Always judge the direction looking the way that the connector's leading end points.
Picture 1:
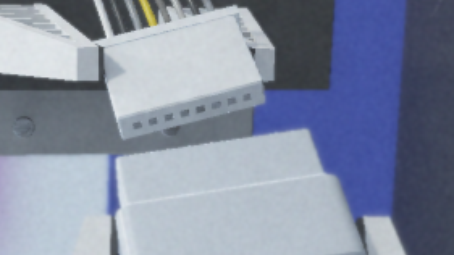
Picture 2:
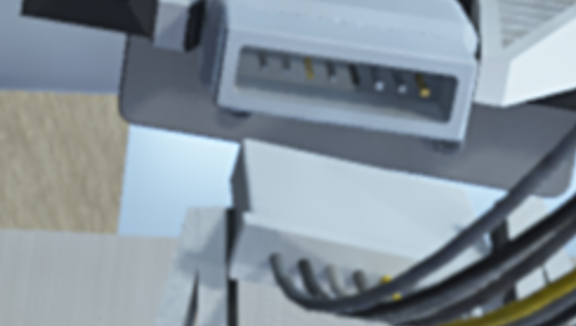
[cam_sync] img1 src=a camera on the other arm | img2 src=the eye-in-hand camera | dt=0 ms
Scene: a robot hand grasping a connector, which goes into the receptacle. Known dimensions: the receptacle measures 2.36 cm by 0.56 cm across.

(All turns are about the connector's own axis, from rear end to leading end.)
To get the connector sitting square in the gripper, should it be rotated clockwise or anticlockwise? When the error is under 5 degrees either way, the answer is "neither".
anticlockwise
